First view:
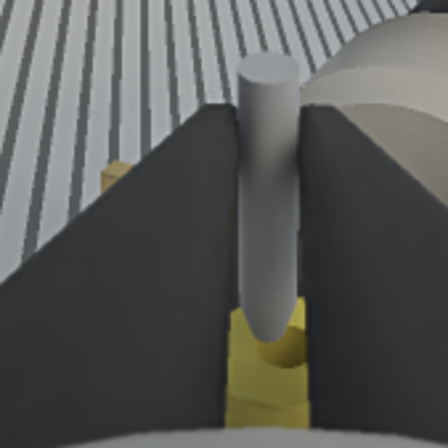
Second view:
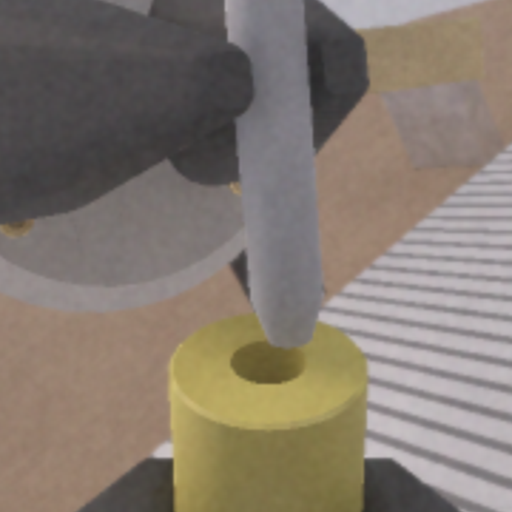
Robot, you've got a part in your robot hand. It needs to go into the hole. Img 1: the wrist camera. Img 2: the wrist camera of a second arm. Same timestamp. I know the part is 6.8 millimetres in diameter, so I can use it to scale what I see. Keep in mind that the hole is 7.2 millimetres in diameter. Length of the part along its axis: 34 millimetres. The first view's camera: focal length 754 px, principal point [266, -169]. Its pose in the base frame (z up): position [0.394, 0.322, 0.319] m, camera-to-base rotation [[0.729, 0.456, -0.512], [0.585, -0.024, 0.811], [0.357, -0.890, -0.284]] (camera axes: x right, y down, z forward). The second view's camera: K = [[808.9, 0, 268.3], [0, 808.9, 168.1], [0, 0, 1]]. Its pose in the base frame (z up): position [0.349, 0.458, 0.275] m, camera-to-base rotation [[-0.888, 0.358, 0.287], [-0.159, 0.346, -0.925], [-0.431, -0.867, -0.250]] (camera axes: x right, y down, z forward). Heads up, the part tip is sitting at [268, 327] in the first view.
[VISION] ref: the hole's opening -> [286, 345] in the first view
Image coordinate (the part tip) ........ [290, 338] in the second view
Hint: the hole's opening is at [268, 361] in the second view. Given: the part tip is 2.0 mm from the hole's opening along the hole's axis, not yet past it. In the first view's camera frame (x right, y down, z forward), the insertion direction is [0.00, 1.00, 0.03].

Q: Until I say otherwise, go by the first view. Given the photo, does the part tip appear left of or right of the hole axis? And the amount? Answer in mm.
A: Left, 2.2 mm

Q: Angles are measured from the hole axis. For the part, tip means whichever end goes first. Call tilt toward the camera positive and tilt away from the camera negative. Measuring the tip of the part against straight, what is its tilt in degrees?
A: -10°

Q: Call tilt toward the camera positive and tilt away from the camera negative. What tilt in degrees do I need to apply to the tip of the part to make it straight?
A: +10°
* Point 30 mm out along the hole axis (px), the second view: [268, 43]
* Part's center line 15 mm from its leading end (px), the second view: [278, 182]
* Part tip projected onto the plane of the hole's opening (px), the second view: [290, 357]
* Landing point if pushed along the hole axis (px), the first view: [267, 344]

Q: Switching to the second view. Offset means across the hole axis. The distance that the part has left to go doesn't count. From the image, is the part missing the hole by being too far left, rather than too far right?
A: No

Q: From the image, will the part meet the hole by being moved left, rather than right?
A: Yes
